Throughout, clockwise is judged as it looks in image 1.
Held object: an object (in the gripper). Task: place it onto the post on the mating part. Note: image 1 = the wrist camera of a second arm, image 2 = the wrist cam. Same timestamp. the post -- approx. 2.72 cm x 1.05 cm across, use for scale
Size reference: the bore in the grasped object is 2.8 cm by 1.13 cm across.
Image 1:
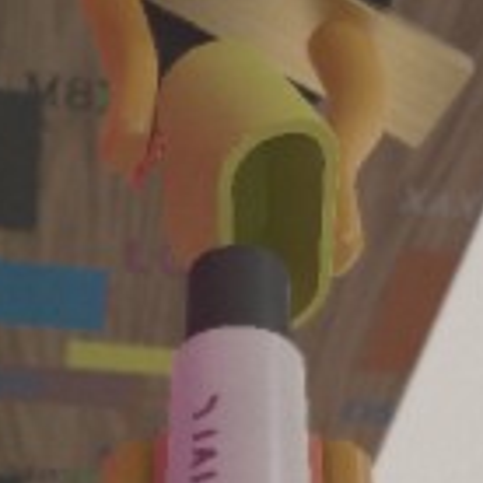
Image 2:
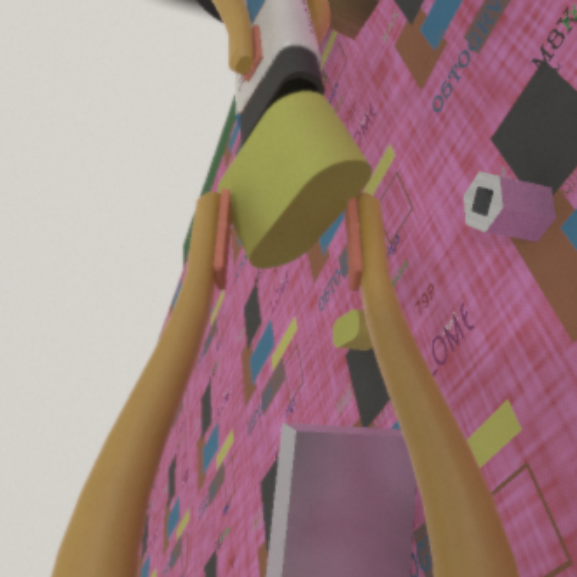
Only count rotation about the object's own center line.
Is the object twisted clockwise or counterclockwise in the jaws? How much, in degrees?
counterclockwise, 33°
